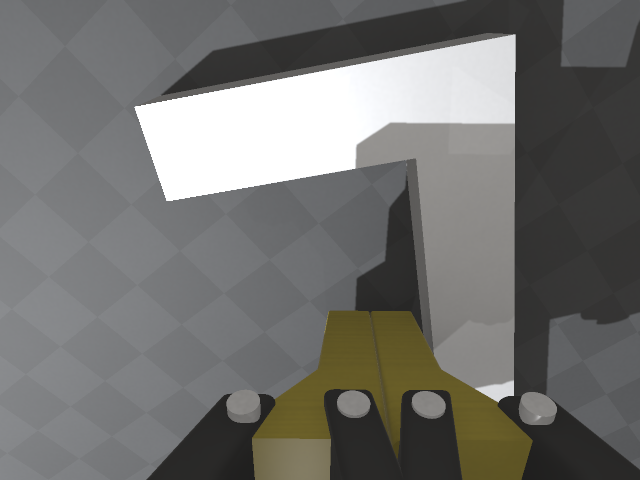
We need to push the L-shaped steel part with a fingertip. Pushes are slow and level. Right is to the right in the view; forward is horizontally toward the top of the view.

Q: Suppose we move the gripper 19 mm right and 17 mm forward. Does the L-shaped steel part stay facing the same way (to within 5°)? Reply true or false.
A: false
